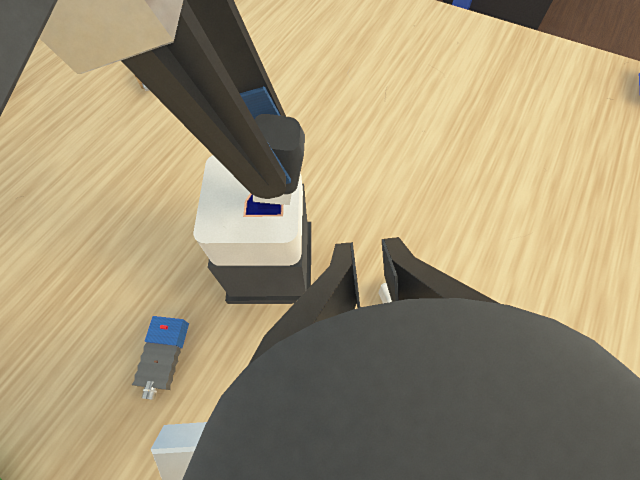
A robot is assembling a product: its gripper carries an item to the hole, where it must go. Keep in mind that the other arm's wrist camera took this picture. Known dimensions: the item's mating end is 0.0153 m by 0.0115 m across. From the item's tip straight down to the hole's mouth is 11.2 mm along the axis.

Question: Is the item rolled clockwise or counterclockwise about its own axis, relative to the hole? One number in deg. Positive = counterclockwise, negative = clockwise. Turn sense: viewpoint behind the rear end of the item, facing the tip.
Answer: -2
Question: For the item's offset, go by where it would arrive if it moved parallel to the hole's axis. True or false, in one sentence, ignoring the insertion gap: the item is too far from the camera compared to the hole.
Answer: False, it is not too far from the camera.
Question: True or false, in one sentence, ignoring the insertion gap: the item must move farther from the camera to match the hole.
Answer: True, it must move farther from the camera.
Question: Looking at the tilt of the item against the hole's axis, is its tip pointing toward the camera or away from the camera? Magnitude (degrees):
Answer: away, 10°
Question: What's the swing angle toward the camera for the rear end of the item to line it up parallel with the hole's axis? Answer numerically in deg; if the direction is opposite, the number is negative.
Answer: -10
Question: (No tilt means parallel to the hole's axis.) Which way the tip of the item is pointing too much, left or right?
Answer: It points too much to the left.
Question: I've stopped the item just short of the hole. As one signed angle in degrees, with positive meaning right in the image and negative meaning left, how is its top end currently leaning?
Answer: 7°
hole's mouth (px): [264, 203]
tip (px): [272, 191]
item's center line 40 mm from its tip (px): [276, 136]
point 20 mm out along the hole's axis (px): [256, 177]
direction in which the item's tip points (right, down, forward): [-0.15, 0.33, 0.93]
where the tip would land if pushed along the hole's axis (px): [275, 205]
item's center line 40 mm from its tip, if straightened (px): [257, 122]
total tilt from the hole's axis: 12°
